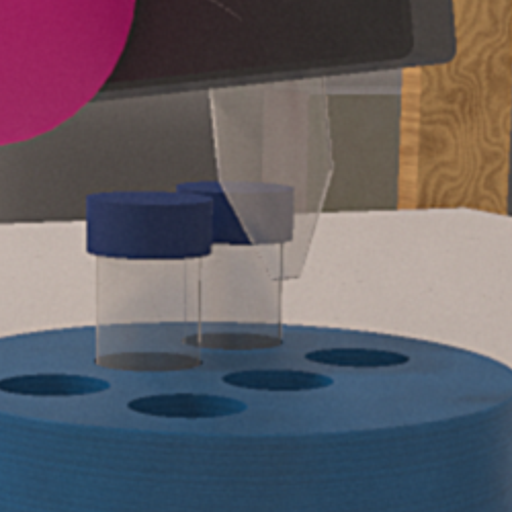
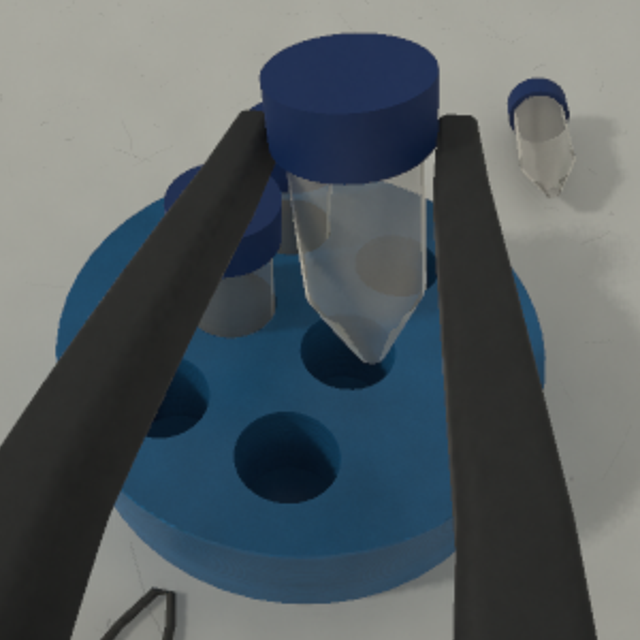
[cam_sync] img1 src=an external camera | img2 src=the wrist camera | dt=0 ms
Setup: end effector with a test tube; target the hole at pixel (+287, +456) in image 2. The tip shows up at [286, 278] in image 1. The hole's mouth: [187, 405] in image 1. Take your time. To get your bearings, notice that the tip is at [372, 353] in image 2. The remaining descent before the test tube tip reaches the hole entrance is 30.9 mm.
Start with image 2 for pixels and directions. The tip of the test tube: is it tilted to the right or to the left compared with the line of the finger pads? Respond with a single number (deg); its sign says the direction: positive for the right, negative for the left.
0

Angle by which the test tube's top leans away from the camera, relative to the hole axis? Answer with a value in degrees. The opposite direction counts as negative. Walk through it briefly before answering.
If it were straight, the test tube would be seen about 37° from end-on
It's seen about 41° from end-on
Its top leans 41 - 37 = 4° further from the camera, so its tip points nearer to the camera
Final answer: 4

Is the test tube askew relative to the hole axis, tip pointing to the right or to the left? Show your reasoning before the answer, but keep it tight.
Tip at [372, 353]
50 mm back along its center line: [358, 202]
If it were straight, that would be at [389, 212]
The difference has a component of 31.1 px to the left
At about 4.66 px/mm, that's 31.1 / 4.66 = 6.7 mm
Its top leans asin(6.7 / 50) = 8° that way, so its tip points to the right
Final answer: Right

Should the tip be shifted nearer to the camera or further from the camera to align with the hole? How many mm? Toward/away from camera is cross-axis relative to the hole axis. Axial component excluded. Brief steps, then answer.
Image 2: tip at [372, 353], hole at [287, 456]
Image 1: tip at [286, 278], hole at [187, 405]
Let g be the gap along the axis, d the offset away from image 2's camera, and s the offset to the right in image 2
s ≈ 21.8 mm
In image 2 it looks 26.2 mm out along the axis: 0.47 g + 0.88 d - 0.1 s = 26.2
In image 1 it looks 32.5 mm out along the axis: 0.98 g + 0.2 d - 0.04 s = 32.5
Solving: g = 30.8 mm, d = 15.8 mm
Final answer: Nearer, 15.8 mm
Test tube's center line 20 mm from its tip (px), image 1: [278, 199]
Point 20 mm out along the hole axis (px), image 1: [188, 326]
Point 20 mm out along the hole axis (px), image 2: [285, 420]
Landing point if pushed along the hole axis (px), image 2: [364, 414]
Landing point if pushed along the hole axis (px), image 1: [283, 398]

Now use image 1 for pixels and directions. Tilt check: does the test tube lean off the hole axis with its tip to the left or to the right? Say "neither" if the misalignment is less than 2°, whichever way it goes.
Right
